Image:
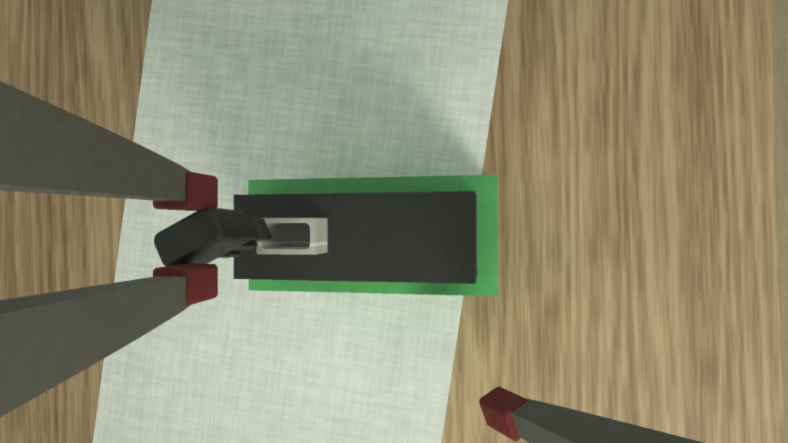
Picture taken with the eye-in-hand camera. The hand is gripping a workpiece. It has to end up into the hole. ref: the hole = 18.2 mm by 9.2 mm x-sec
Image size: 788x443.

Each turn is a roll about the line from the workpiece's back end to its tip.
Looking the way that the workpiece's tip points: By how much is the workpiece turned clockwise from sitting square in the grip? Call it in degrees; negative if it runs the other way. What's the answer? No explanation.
-27
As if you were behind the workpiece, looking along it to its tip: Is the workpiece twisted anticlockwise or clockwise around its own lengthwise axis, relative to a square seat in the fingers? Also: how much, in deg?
Anticlockwise, 27°
